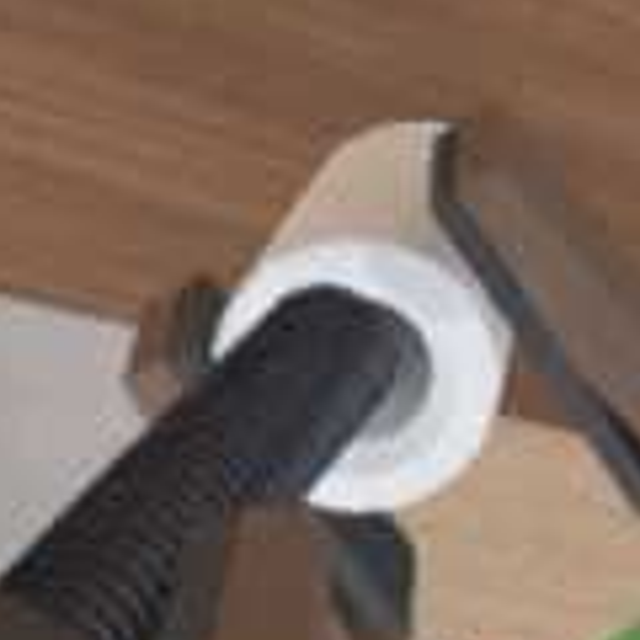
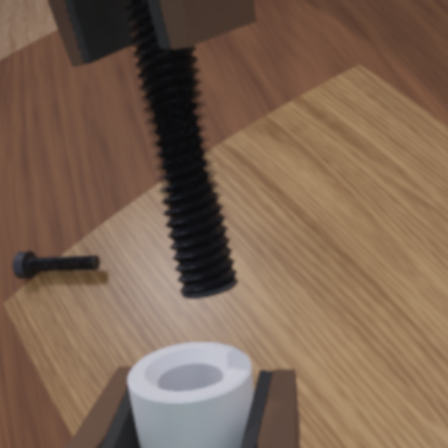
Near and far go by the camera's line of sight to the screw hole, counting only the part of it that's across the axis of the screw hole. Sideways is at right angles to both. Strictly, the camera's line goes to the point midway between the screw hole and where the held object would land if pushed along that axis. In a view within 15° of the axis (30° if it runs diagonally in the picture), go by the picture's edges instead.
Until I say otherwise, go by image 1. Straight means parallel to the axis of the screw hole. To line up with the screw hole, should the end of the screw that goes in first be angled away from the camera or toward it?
away
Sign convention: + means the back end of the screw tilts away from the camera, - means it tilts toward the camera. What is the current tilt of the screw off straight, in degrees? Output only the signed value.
+6
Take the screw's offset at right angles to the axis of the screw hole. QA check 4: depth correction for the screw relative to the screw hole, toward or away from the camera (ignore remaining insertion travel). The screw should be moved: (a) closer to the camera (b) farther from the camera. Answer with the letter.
b
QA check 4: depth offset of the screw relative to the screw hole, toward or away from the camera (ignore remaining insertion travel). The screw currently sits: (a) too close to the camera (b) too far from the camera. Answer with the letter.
a
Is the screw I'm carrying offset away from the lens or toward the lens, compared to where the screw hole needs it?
It's offset toward the lens.
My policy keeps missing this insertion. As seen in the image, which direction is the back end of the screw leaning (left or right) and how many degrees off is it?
Left, 8 degrees
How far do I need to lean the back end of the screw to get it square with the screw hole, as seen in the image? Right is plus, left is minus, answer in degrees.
8°
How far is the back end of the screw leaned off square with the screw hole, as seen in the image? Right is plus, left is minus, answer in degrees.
-8°
